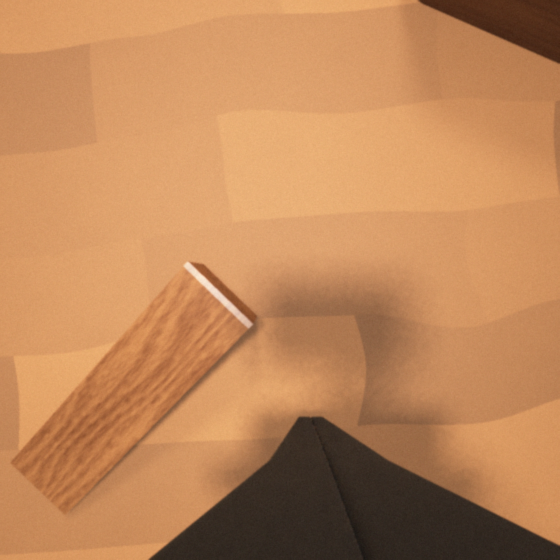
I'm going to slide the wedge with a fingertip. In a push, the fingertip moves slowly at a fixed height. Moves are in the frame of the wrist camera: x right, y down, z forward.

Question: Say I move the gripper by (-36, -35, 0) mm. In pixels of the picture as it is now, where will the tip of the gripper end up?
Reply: (204, 334)

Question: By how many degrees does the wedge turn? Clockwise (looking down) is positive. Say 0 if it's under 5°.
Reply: -18

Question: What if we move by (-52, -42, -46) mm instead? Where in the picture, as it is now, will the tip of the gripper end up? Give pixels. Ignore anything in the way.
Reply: (93, 332)

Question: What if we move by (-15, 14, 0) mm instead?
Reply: (267, 476)

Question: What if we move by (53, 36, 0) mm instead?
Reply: (464, 539)

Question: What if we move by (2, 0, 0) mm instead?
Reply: (316, 435)

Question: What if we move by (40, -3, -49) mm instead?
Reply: (512, 514)
